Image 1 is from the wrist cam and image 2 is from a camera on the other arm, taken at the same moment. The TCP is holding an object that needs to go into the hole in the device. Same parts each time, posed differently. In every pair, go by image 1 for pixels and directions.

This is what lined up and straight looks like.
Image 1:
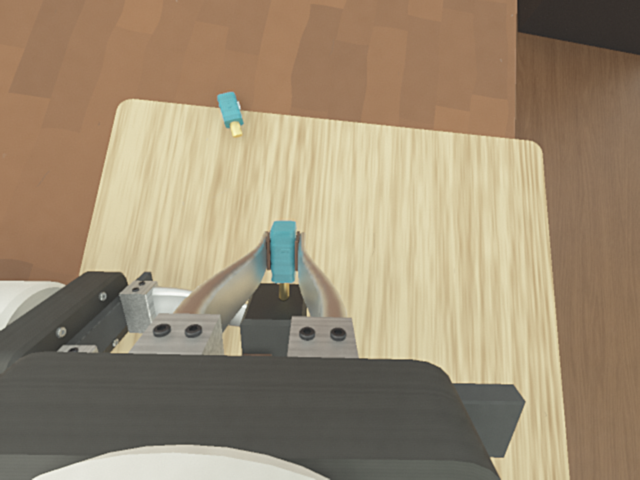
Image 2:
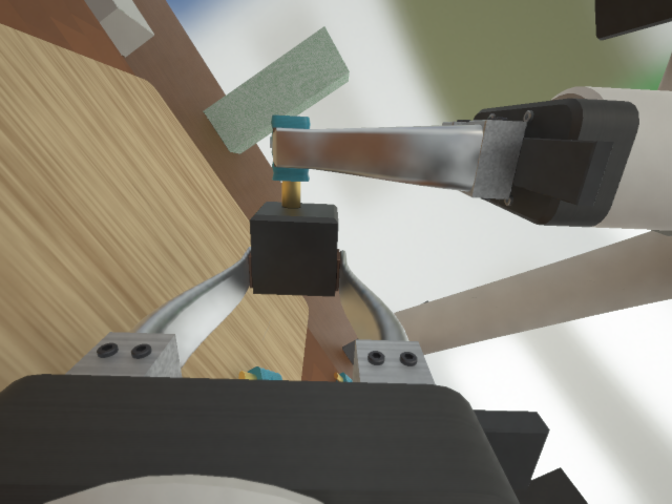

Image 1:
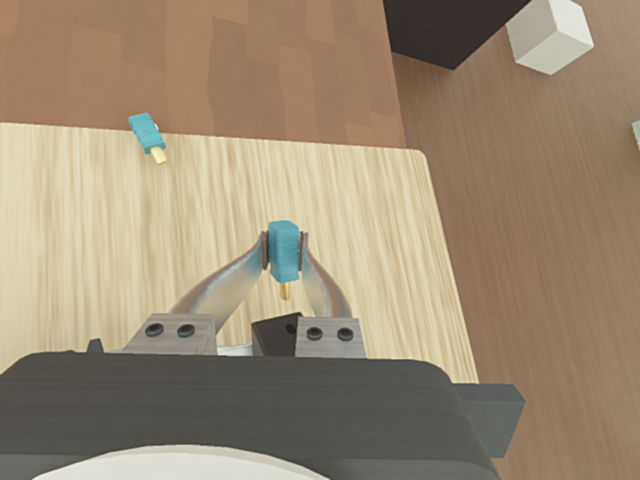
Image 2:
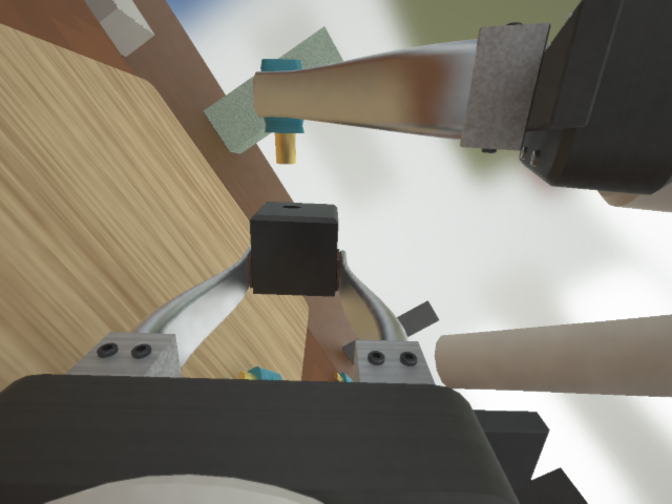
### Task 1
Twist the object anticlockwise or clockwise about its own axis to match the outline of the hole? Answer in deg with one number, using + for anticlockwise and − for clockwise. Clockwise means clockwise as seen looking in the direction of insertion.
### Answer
-3.1
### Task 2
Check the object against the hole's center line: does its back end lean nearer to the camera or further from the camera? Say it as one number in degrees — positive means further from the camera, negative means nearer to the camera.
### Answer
1.9
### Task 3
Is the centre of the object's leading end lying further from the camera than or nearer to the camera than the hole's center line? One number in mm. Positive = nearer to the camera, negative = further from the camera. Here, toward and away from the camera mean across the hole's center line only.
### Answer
-1.0
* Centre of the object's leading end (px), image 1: [284, 296]
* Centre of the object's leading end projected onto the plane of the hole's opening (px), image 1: [284, 328]
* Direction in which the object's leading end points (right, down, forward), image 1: [-0.02, 0.94, 0.35]
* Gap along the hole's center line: 21.8 mm

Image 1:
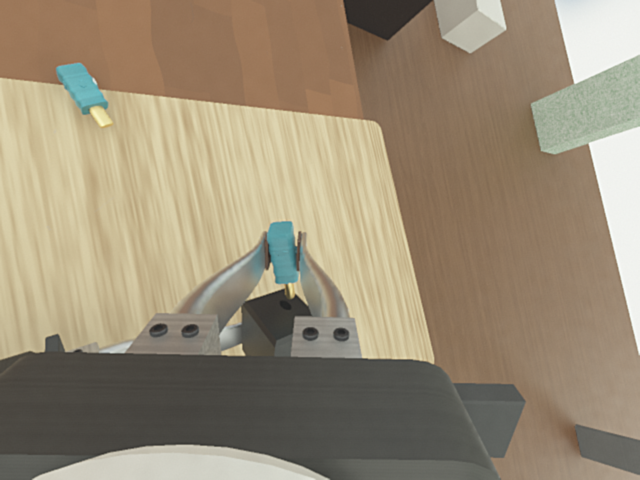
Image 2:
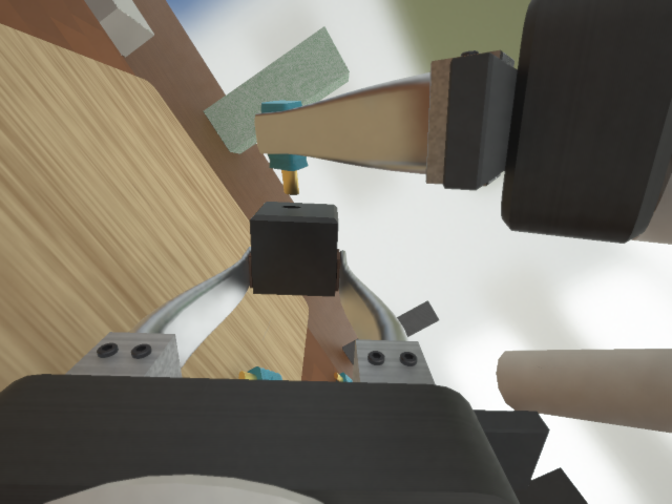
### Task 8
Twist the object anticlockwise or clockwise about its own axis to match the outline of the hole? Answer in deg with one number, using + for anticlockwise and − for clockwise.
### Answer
36.0
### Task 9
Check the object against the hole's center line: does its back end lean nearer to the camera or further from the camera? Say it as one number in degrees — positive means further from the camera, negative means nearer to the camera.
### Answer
-0.2
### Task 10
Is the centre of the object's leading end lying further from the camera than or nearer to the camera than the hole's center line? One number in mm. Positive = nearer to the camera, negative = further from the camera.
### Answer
-1.8
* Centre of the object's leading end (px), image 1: [290, 294]
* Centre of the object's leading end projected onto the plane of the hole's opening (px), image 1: [289, 303]
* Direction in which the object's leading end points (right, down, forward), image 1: [0.08, 0.88, 0.46]
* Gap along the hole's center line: 6.5 mm

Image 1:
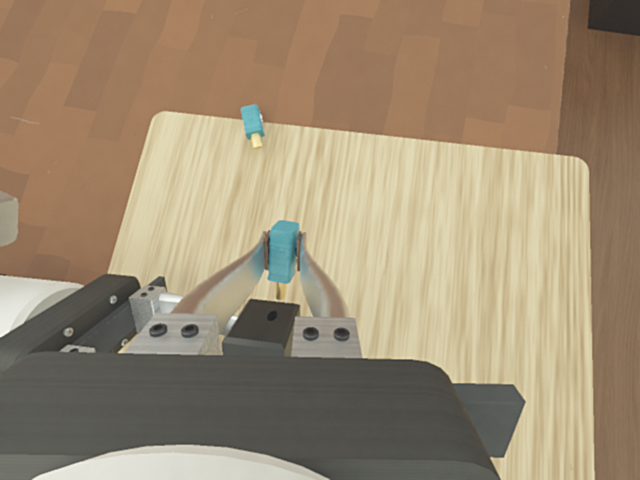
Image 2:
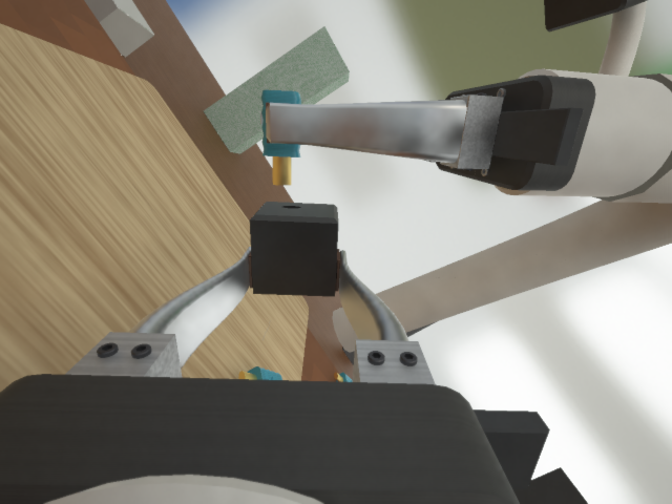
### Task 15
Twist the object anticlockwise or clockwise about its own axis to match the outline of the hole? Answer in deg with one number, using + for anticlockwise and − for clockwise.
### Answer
2.5
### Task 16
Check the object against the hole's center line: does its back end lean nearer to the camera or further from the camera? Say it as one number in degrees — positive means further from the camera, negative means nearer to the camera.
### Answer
-1.0
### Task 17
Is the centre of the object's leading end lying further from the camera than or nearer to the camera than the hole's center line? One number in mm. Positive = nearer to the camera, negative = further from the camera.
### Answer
-4.0
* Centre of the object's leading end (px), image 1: [280, 295]
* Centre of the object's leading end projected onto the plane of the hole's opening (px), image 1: [280, 311]
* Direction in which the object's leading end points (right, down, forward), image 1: [-0.11, 0.92, 0.38]
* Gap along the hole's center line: 10.4 mm
